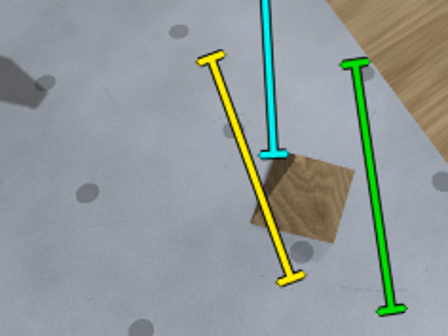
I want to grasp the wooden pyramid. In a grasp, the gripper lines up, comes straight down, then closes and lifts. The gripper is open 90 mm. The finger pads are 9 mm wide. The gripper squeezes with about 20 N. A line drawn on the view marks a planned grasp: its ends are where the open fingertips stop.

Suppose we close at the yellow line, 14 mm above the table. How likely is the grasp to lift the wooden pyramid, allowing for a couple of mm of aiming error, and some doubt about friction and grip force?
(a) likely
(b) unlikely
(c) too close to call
b
